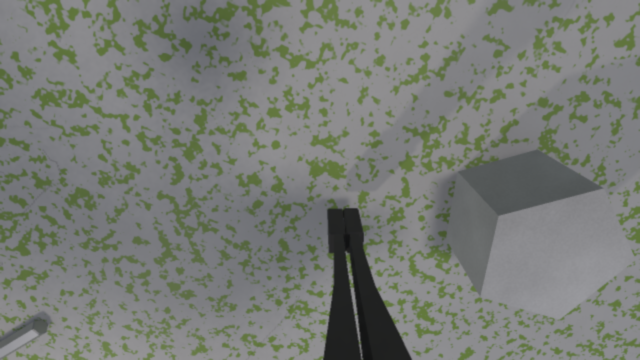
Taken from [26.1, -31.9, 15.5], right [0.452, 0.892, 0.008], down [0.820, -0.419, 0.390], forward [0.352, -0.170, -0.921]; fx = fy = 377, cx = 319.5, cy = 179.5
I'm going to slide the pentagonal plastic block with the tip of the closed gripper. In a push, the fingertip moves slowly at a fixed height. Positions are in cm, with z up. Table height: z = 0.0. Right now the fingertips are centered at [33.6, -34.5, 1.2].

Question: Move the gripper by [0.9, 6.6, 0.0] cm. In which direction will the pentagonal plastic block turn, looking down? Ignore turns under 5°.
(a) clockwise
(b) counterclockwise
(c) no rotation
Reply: a

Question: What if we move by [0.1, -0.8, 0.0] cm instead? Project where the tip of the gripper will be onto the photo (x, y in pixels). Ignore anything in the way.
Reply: [326, 226]

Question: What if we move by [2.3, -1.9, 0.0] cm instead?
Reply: [327, 273]
